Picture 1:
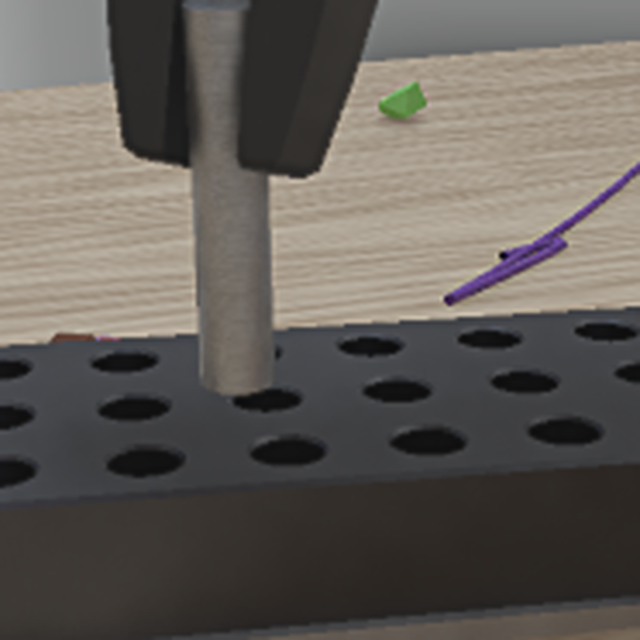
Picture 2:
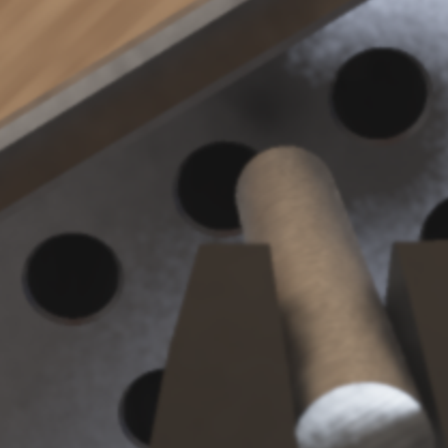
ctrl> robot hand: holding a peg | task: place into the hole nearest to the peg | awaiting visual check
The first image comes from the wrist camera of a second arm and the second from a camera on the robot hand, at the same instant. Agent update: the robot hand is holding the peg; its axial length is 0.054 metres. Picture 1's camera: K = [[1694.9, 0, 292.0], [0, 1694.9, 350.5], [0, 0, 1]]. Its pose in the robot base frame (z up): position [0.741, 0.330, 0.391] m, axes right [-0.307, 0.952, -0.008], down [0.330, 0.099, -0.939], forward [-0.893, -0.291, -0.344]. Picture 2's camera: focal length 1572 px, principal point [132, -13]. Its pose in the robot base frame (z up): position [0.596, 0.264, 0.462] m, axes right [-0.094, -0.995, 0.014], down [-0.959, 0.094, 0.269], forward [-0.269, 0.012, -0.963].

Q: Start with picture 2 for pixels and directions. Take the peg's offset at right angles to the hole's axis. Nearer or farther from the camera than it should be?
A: nearer
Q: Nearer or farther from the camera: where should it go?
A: farther
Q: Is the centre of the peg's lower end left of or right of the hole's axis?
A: right
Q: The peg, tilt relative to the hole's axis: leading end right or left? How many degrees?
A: left, 1°
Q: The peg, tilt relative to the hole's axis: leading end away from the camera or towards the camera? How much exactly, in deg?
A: away, 2°
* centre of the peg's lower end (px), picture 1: [237, 379]
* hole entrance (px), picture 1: [287, 449]
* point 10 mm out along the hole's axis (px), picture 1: [287, 387]
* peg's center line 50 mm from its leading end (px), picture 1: [224, 35]
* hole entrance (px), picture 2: [224, 189]
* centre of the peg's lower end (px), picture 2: [285, 193]
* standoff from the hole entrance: 12.0 mm
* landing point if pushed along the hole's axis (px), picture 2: [274, 152]
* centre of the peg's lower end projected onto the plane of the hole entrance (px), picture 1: [239, 455]
